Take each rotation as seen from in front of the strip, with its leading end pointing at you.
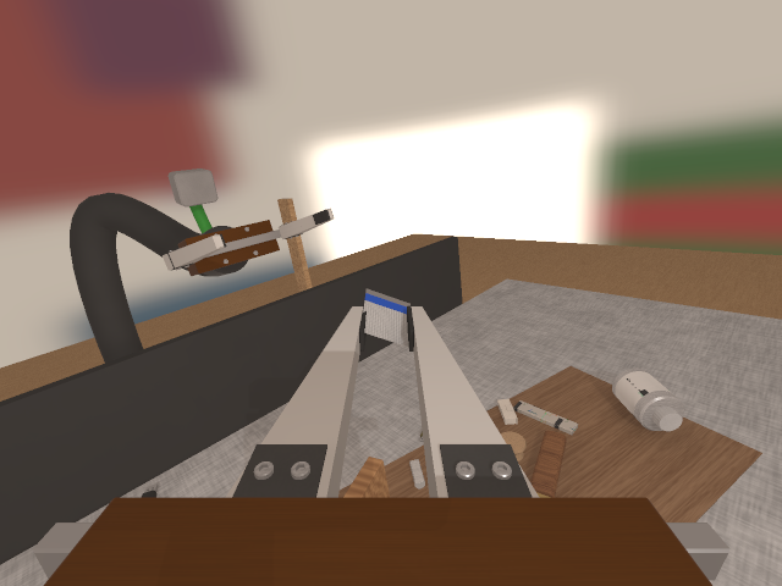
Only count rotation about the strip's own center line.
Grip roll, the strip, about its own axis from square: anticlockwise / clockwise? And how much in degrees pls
23° anticlockwise
